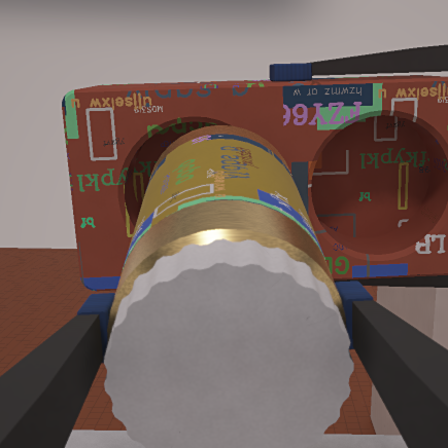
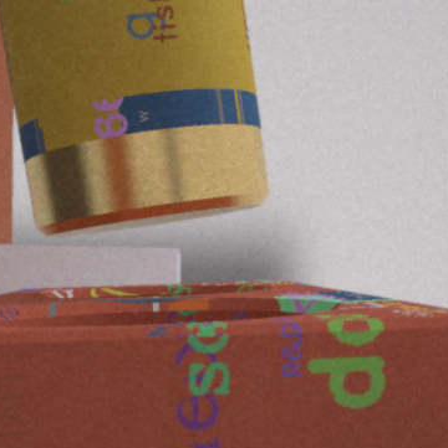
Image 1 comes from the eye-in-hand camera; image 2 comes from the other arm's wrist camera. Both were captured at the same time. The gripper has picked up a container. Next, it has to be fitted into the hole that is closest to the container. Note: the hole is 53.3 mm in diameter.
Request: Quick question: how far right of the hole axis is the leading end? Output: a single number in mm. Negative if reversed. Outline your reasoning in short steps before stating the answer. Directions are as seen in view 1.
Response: Leading end at (221, 196), hole at (196, 195)
Gap along the axis ≈ 15.3 mm
Pushed straight in, it lands at (221, 188)
Its miss has a component of 25.5 px right
Scale that way ≈ 2.72 px/mm
Offset = 25.5 / 2.72 = 9.4 mm
Final answer: 9.4
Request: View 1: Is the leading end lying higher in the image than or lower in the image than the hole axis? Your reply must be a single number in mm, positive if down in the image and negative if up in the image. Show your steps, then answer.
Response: Leading end at (221, 196), hole at (196, 195)
Gap along the axis ≈ 15.3 mm
Pushed straight in, it lands at (221, 188)
Its miss has a component of 6.5 px up in the image
Scale that way ≈ 2.67 px/mm
Offset = 6.5 / 2.67 = 2.4 mm
Final answer: -2.4
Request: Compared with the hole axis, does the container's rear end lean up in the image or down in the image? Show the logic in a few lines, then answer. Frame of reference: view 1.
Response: Leading end at (221, 196)
50 mm back along its center line: (224, 250)
If it were straight, that would be at (221, 230)
The difference has a component of 20.5 px down in the image
At about 3.47 px/mm, that's 20.5 / 3.47 = 5.9 mm
Its rear end leans asin(5.9 / 50) = 7° that way, so its leading end points up in the image
Final answer: down
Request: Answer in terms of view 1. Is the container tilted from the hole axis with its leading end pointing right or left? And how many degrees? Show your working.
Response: Leading end at (221, 196)
50 mm back along its center line: (224, 250)
If it were straight, that would be at (221, 230)
The difference has a component of 2.1 px right
At about 3.6 px/mm, that's 2.1 / 3.6 = 0.6 mm
Its rear end leans asin(0.6 / 50) = 1° that way, so its leading end points left
Final answer: 1° left
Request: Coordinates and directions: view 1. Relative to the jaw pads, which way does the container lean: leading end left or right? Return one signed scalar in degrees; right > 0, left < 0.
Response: 0
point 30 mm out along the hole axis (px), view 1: (193, 212)
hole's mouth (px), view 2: (148, 290)
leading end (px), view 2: (155, 221)
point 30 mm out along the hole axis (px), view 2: (142, 157)
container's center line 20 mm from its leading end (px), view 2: (140, 127)
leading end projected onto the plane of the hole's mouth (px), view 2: (157, 292)
